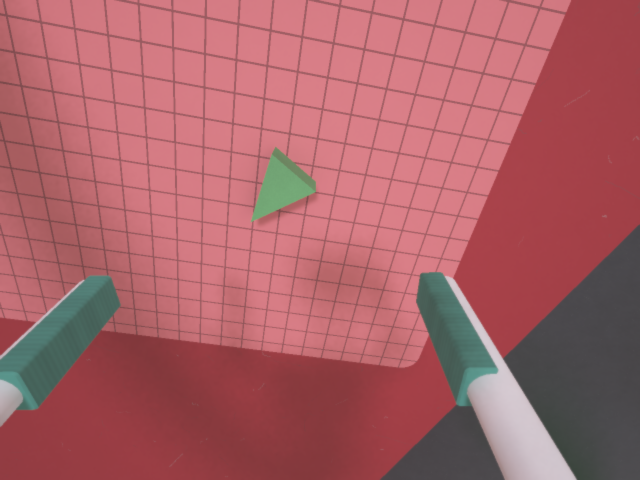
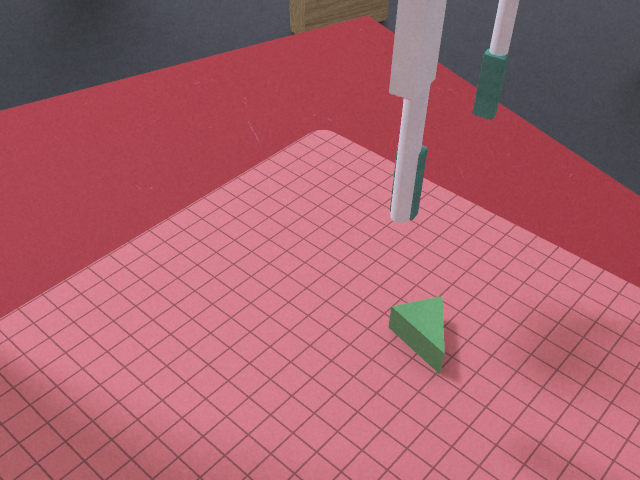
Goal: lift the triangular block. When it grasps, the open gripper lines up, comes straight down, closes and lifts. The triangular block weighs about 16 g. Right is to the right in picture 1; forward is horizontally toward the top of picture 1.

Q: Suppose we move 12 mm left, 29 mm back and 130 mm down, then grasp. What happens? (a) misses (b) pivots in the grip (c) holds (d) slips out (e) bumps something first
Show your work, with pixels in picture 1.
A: Open fingertips: (206, 214) and (349, 213)
Their height above the table: 9 mm
Way in: clear.
The fingers overlap it by 12 mm from their tips.
Width at the pads: 11 mm
Once gripped, the pads press on it about 20° from head-on.
Weight: about 16 g
Center of mass: (280, 185), 25 mm horizontally from the middle of where it's gripped
The pads can hold that.
Answer: c
